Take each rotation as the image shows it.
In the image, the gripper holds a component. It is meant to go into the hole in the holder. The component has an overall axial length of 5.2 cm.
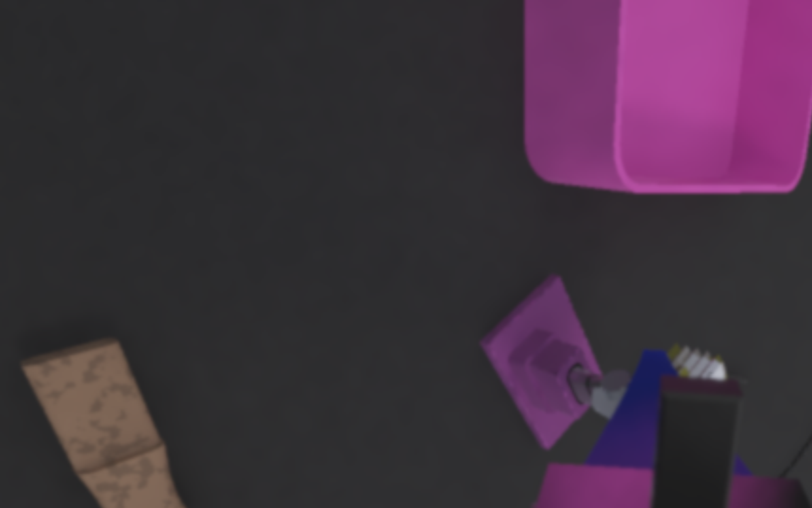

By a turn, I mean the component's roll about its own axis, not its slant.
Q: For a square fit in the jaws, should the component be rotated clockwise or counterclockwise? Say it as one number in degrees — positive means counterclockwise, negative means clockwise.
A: -31

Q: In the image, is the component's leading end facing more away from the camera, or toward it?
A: away

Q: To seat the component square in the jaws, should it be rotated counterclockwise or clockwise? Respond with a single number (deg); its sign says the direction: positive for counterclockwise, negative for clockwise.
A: -31
